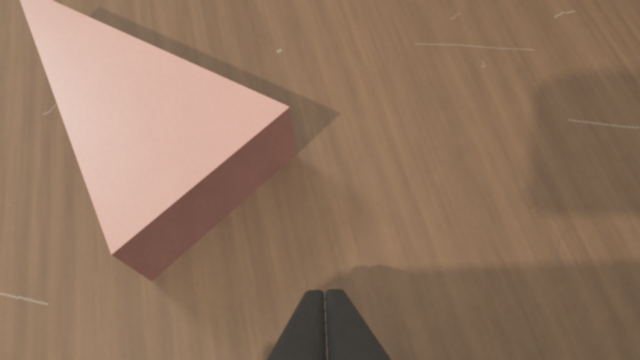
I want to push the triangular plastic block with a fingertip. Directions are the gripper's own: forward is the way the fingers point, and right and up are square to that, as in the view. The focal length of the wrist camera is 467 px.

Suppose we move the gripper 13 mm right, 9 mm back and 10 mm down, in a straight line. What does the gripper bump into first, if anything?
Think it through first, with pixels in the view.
Path of the gripper's tip: (324, 297) to (383, 354)
Height above the table: 22 mm to 22 mm
Nothing is in the way.
Answer: Nothing

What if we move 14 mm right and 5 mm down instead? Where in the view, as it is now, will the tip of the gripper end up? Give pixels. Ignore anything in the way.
(383, 313)

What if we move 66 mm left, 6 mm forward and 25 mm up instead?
(44, 204)

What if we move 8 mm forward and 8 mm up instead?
(324, 252)
